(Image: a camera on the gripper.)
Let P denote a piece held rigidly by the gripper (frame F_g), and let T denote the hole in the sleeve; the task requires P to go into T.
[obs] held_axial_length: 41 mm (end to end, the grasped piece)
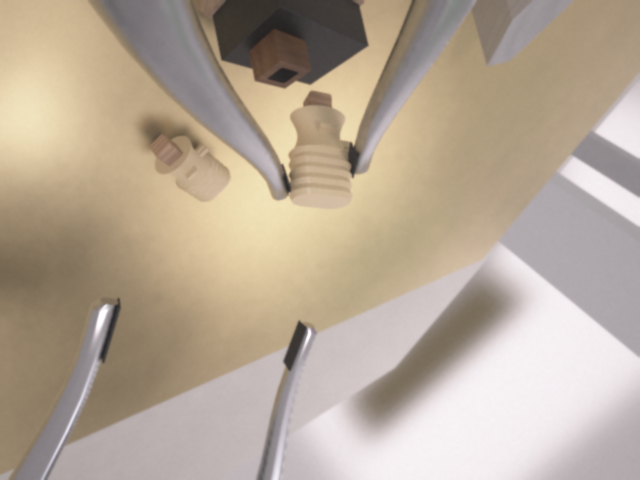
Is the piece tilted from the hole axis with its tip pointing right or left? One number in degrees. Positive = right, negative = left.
9
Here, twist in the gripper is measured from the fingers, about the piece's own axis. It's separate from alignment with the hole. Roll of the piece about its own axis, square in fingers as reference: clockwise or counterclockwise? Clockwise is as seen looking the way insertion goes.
Clockwise
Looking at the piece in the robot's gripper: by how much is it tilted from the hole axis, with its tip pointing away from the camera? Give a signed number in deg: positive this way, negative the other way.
11
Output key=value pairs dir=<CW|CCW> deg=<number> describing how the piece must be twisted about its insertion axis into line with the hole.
dir=CW deg=23
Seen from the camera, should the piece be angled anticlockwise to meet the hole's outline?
No
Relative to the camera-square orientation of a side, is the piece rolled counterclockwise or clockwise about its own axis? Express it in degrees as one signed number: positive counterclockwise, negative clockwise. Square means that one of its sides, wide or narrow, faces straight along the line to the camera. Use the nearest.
-23
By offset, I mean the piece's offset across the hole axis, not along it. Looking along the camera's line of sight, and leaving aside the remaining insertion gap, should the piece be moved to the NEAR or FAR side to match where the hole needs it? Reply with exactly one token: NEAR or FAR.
NEAR
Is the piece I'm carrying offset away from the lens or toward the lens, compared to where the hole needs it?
It's offset away from the lens.
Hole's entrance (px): [283, 75]
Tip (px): [317, 98]
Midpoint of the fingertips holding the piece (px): [320, 180]
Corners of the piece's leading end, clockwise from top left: [310, 89], [331, 94], [323, 106], [302, 102]
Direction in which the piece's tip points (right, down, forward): [-0.04, -0.97, 0.25]
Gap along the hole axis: 10 mm
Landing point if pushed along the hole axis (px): [311, 72]
